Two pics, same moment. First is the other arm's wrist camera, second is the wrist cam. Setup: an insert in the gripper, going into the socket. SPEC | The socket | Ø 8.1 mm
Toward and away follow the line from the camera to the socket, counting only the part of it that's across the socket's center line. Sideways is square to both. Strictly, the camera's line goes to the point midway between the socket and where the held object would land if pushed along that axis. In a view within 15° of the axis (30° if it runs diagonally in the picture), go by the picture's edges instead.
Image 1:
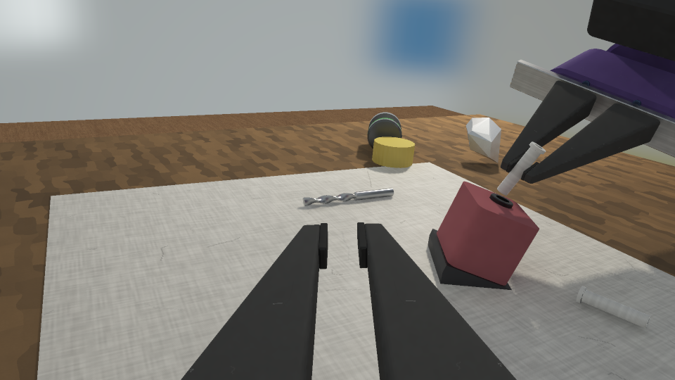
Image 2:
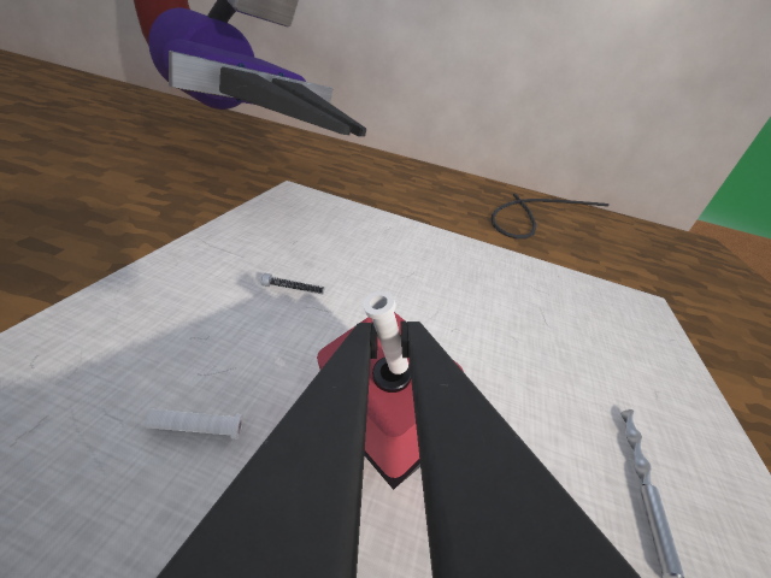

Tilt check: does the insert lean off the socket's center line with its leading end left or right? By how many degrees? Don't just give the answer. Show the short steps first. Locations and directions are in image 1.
Leading end at (501, 191)
30 mm back along its center line: (536, 149)
If it were straight, that would be at (528, 144)
The difference has a component of 9.7 px right
At about 1.93 px/mm, that's 9.7 / 1.93 = 5.0 mm
Its rear end leans asin(5.0 / 30) = 10° that way, so its leading end points left
Answer: 10 degrees left

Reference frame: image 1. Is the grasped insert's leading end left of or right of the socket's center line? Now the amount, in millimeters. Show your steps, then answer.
Leading end at (501, 191), socket at (502, 198)
Gap along the axis ≈ 3.4 mm
Pushed straight in, it lands at (499, 196)
Its miss has a component of 4.0 px left
Scale that way ≈ 1.84 px/mm
Offset = 4.0 / 1.84 = 2.2 mm
Answer: 2.2 mm left

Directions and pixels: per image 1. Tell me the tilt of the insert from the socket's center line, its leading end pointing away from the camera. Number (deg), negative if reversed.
+4

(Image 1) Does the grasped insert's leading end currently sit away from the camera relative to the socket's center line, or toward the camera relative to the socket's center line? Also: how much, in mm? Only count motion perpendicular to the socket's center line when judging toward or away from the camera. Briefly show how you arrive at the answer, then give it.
Image 1: leading end at (501, 191), socket at (502, 198)
Image 2: leading end at (398, 365), socket at (392, 371)
Let g be the gap along the axis, d the offset away from image 1's camera, and s the offset to the right in image 1
s ≈ -2.2 mm
In image 1 it looks 3.4 mm out along the axis: 0.98 g + 0.21 d = 3.4
In image 2 it looks 1.9 mm out along the axis: 0.53 g - 0.81 d - 0.26 s = 1.9
Solving: g = 3.4 mm, d = 0.6 mm
Answer: 0.6 mm away
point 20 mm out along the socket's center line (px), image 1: (519, 167)
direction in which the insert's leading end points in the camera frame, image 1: [-0.48, 0.77, 0.42]
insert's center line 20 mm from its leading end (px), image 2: (387, 328)
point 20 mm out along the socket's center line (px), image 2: (391, 335)
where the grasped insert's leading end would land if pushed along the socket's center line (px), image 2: (398, 371)
